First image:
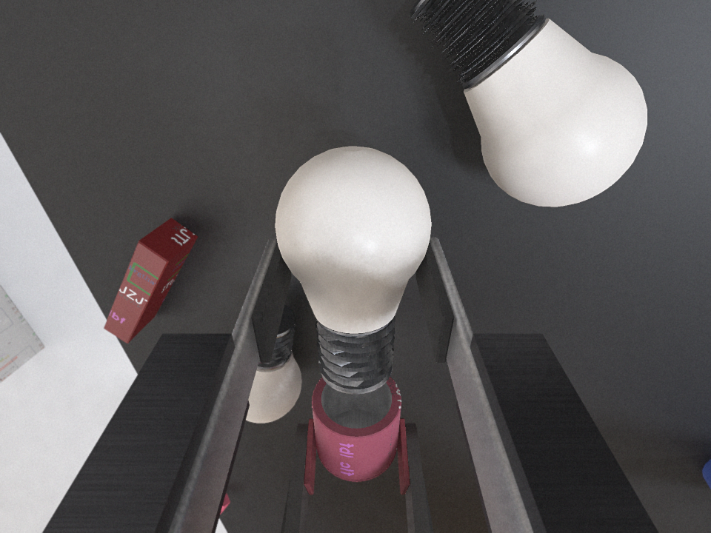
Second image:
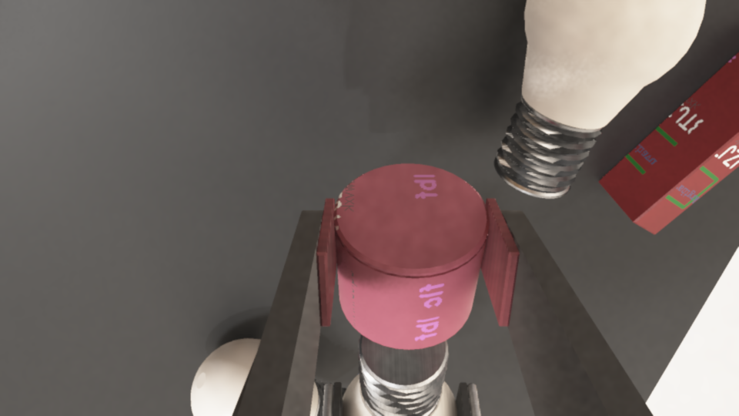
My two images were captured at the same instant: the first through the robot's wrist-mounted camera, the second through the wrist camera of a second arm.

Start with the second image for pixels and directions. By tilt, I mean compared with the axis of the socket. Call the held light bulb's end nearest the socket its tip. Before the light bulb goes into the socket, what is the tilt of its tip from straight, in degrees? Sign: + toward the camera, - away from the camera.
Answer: +2.8°
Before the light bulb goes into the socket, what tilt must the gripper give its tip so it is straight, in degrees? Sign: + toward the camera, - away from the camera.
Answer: -2.8°
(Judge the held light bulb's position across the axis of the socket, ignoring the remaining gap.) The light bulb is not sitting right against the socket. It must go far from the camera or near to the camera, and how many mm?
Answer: Far from the camera, by 3 mm.
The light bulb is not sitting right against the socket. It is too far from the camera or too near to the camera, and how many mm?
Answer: Too near to the camera, by 3 mm.
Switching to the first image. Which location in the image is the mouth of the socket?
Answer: (356, 396)
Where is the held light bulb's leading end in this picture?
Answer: (356, 367)
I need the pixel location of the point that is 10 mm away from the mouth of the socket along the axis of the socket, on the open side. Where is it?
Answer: (356, 378)
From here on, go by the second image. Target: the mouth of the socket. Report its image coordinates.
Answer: (405, 291)
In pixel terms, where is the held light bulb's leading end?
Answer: (403, 345)
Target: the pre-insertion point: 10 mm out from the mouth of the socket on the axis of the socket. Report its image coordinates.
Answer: (404, 314)
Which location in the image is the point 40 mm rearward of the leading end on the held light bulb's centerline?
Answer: (399, 404)
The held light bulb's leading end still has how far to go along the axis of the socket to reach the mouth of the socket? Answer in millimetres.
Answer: 20 mm
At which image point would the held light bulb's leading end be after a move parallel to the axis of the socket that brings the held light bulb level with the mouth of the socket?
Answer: (406, 302)
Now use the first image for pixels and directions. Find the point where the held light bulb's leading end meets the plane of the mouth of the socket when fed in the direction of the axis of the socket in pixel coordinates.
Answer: (356, 404)
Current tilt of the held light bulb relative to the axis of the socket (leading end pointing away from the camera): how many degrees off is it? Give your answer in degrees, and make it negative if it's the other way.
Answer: -2.8
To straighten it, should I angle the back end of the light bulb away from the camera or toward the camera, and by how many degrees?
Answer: Toward the camera, 2.8 degrees
